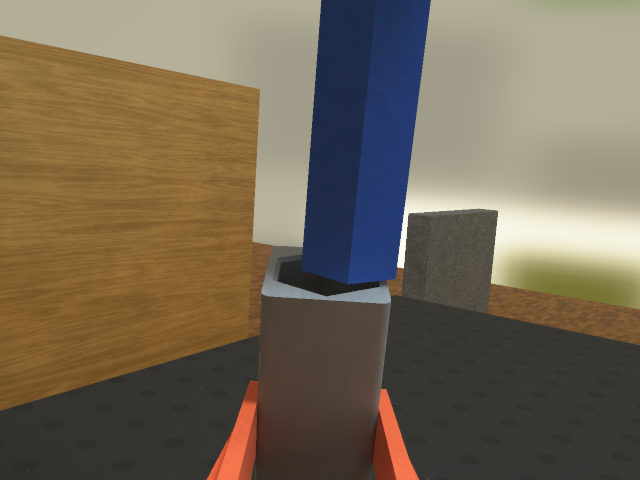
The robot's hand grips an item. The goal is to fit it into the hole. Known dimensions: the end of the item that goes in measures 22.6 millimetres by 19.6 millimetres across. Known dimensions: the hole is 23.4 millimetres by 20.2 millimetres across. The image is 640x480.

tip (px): [348, 265]
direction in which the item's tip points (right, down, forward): [-0.08, 0.95, 0.30]
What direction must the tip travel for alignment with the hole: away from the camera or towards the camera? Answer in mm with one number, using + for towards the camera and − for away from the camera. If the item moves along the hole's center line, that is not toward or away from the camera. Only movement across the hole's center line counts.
1.4
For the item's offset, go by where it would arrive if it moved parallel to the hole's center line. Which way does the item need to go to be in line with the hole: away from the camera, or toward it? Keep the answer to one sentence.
It needs to go toward the camera.
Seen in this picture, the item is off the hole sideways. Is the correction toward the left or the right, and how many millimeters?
Toward the left, 4.7 mm
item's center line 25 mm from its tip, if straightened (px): [358, 150]
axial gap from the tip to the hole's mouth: 1.3 mm
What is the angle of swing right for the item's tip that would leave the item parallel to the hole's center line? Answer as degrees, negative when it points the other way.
1
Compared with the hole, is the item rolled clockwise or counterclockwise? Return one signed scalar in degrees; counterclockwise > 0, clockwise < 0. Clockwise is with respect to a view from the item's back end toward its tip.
-3
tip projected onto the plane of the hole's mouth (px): [348, 271]
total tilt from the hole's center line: 2 degrees
